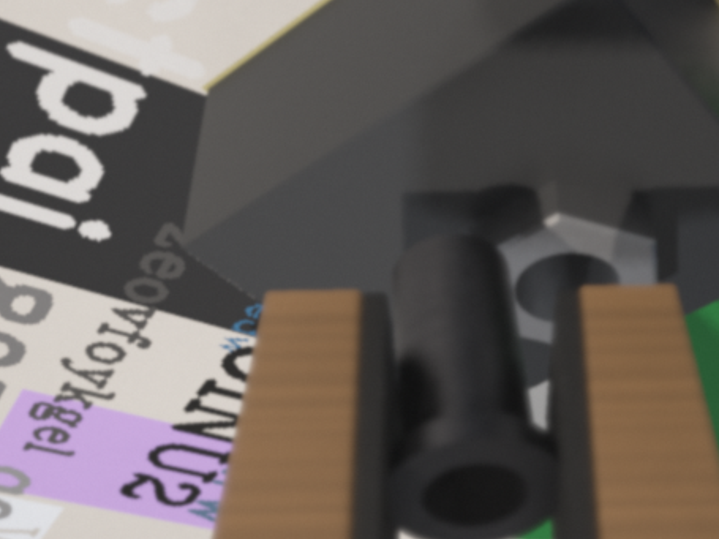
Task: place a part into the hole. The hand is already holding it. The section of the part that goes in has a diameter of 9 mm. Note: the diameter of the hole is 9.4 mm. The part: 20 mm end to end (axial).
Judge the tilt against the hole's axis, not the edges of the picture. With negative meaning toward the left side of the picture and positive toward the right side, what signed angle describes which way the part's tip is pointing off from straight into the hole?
-4°
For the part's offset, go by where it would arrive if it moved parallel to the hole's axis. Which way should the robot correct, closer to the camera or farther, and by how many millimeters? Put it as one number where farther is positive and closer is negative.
+12.1 mm
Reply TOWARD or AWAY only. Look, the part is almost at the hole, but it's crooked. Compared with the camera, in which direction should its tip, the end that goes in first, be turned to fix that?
TOWARD
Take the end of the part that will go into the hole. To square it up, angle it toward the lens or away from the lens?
Toward the lens
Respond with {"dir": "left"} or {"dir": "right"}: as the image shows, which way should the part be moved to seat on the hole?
{"dir": "right"}
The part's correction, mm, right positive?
9.4 mm
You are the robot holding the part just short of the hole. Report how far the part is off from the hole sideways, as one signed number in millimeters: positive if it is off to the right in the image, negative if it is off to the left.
-9.4 mm
